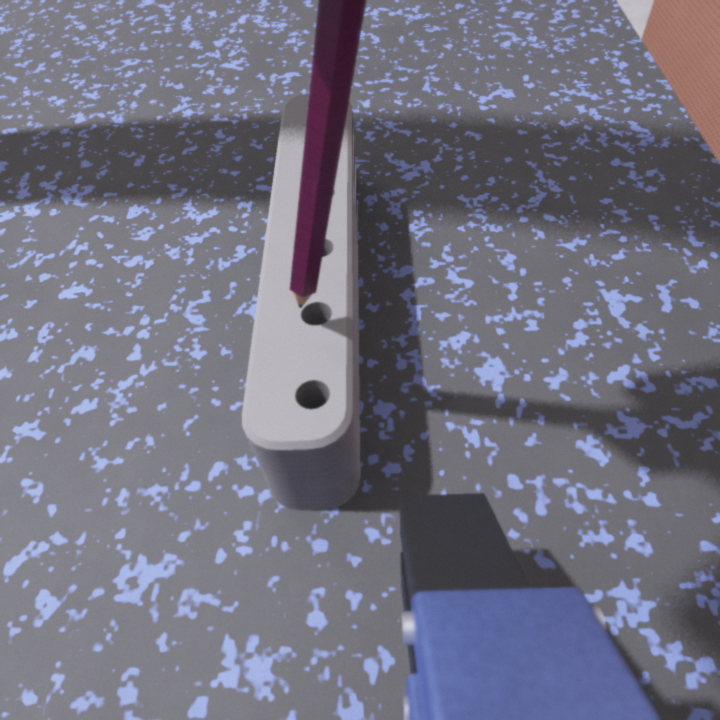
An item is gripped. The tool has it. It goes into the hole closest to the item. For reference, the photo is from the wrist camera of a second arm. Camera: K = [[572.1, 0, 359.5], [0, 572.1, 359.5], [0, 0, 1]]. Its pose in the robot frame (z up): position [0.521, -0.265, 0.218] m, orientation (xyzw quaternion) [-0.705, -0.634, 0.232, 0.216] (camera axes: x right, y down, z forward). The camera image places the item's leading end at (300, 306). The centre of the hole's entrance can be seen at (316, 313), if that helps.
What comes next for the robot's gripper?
Tilt the item's tail end 10.8° left and 10.2° away from the camera, pivoting on its leading end. Shift the item 4.5 mm right and 3.3 mm away from the camera. Then guide it straight in.

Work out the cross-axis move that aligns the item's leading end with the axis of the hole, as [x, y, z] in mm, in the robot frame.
[-3.8, 4.1, 0.0]

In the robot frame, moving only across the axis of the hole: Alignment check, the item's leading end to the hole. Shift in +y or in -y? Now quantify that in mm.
4.1 mm +y
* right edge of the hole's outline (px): (331, 310)
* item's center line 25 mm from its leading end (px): (307, 254)
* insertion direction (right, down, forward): [0.05, 0.60, 0.80]
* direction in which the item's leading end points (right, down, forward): [-0.17, 0.48, 0.86]
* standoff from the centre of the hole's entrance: 8.0 mm
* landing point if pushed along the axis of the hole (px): (303, 323)
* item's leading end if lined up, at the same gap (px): (313, 296)
